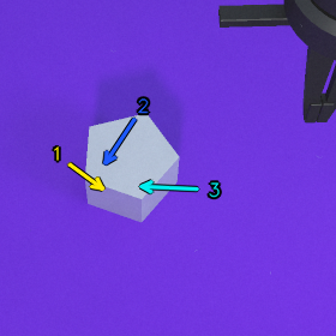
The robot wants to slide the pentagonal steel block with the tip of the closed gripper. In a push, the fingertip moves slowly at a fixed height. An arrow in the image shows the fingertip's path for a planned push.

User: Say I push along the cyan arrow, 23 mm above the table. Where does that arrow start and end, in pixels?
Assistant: From [197, 189] to [141, 186]

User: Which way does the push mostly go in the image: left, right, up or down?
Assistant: left

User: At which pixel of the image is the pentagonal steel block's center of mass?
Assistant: [128, 167]

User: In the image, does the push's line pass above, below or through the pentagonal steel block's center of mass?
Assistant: Below it

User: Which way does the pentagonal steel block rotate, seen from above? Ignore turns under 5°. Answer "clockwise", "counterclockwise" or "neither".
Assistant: clockwise
